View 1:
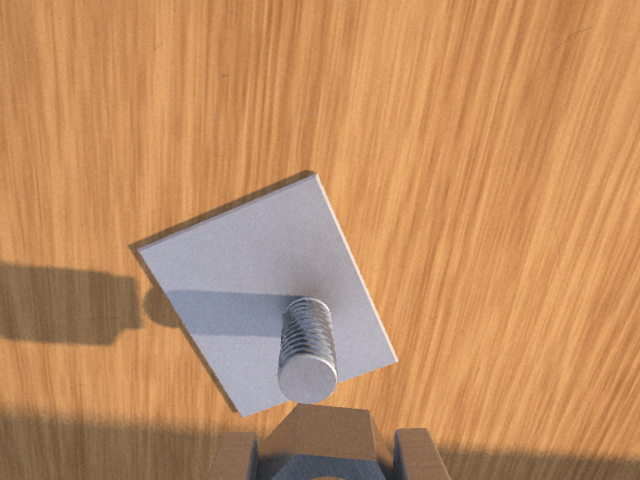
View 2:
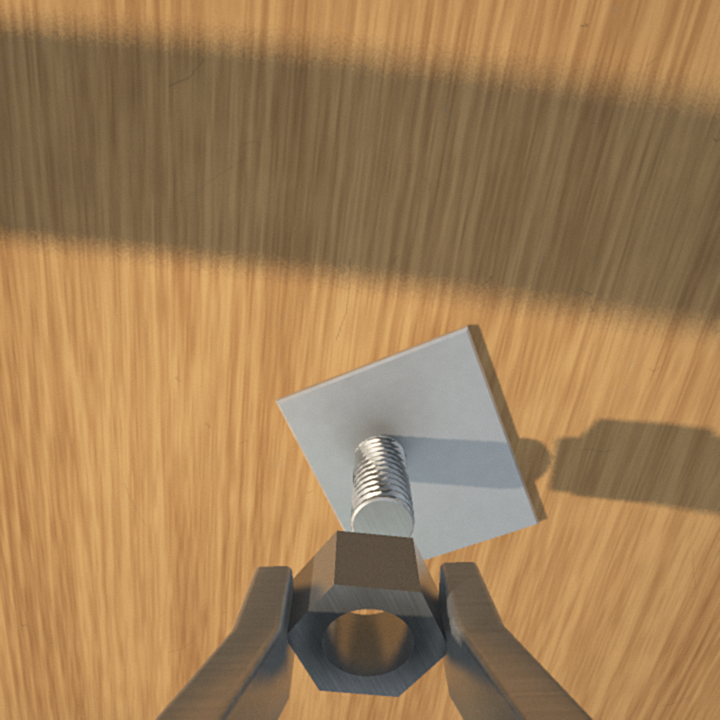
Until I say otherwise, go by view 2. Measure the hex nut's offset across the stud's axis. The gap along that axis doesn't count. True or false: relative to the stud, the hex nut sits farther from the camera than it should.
False
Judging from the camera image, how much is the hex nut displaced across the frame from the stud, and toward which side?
4.7 mm toward the left
